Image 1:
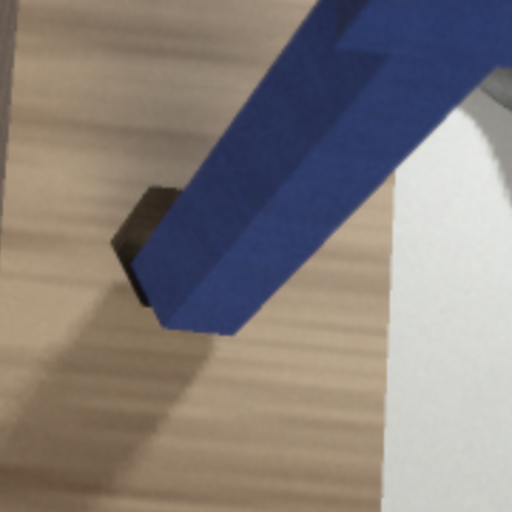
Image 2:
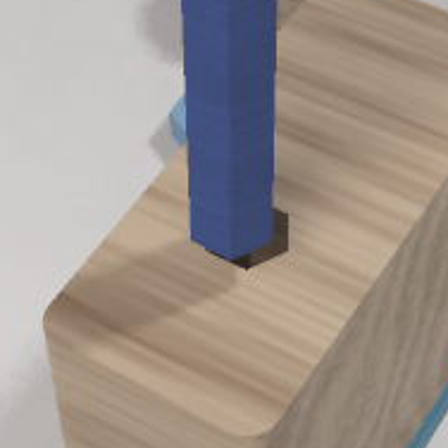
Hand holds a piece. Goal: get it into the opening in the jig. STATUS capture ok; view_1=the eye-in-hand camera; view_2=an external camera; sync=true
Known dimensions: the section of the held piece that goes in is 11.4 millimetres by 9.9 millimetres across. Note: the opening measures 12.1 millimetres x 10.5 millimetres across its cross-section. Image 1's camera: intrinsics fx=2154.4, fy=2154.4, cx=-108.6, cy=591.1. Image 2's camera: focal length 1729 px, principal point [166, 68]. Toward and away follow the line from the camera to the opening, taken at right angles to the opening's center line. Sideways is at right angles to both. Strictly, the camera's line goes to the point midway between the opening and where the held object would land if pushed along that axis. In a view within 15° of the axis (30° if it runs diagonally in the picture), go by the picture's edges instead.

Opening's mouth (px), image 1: [182, 249]
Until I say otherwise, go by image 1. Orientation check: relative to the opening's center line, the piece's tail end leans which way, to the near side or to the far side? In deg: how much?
0.7° to the near side
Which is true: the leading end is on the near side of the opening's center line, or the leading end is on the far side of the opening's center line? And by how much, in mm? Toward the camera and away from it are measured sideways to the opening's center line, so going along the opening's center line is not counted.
4 mm to the near side
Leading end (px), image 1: [200, 273]
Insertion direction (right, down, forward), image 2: [0.05, 0.70, 0.71]
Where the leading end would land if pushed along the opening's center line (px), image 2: [233, 256]
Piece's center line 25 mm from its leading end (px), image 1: [288, 167]
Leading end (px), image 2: [231, 224]
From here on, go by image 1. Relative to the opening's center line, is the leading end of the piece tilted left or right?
Left
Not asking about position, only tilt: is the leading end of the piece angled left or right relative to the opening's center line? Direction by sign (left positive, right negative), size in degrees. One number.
3.3
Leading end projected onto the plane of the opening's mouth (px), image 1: [185, 299]
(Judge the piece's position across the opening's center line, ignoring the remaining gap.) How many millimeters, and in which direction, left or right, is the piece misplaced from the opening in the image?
2 mm, right
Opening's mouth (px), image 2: [247, 232]
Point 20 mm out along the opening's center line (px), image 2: [243, 125]
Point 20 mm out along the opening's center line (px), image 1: [232, 157]
